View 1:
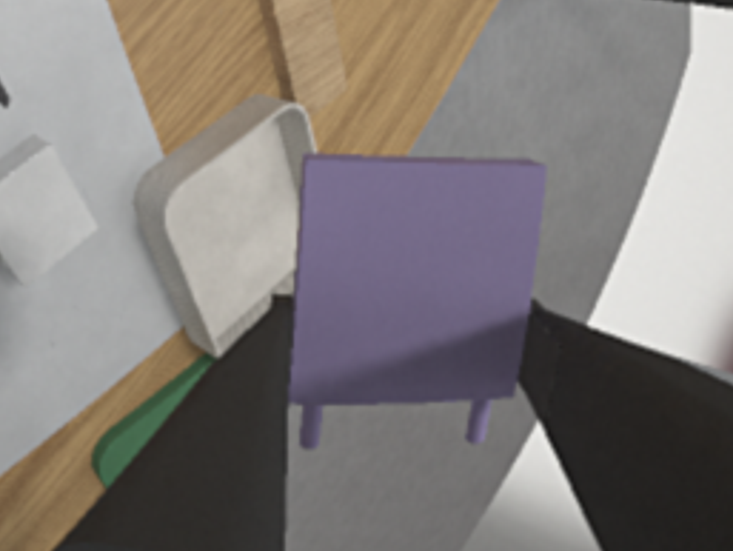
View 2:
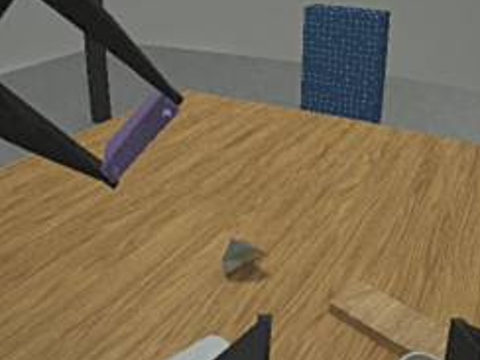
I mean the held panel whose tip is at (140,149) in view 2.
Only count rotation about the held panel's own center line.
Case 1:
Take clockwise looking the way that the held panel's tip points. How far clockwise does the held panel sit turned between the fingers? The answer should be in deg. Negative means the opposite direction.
-4
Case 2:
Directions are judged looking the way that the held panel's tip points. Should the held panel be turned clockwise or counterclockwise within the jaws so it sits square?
Clockwise
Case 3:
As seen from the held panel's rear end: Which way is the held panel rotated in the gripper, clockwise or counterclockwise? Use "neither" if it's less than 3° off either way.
Counterclockwise
